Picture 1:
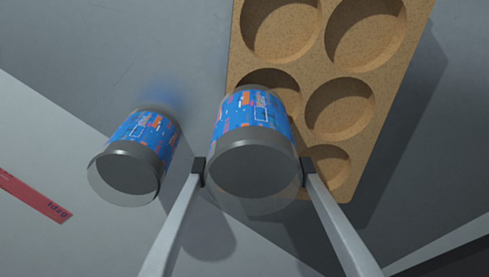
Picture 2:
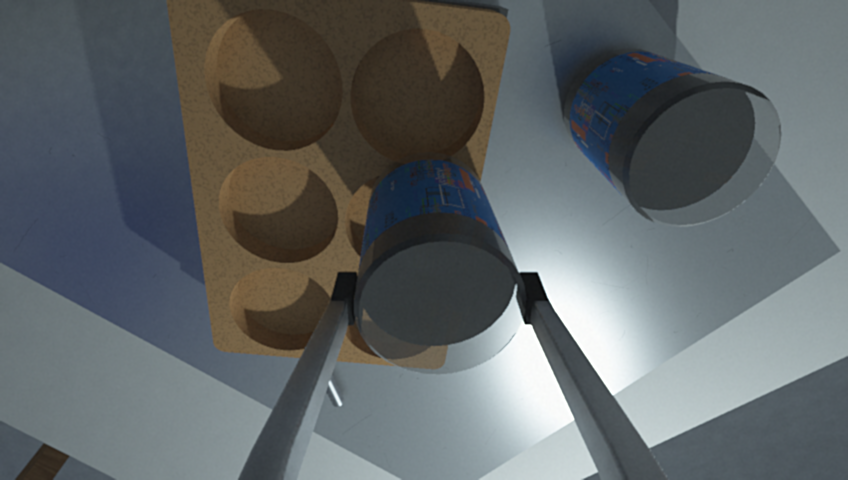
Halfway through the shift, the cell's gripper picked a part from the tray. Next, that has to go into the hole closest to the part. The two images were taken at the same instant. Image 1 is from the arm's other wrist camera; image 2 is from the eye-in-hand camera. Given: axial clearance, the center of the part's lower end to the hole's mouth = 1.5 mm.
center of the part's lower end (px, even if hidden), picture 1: (251, 115)
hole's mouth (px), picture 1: (266, 103)
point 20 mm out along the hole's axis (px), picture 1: (268, 112)
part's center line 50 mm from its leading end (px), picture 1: (252, 145)
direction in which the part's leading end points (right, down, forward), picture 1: [0.03, -0.53, 0.85]
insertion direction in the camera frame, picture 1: [0.00, -0.50, 0.87]
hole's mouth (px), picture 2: (403, 226)
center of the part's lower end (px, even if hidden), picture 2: (427, 207)
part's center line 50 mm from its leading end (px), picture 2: (433, 253)
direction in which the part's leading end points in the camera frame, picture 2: [-0.03, -0.47, 0.88]
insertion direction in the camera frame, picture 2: [0.00, -0.50, 0.87]
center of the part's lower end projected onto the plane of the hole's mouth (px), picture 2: (427, 206)
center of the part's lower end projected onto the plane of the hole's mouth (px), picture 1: (251, 115)
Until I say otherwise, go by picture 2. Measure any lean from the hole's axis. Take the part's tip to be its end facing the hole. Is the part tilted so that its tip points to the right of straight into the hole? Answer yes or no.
no
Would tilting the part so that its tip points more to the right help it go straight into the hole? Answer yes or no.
yes
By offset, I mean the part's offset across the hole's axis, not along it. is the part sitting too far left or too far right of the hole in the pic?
too far right
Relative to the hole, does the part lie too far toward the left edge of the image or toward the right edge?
It lies too far toward the right edge.
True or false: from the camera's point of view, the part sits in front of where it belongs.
True
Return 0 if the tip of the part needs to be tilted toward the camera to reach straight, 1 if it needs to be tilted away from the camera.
0
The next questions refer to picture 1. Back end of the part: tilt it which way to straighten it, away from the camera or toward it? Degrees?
Toward the camera, 2°
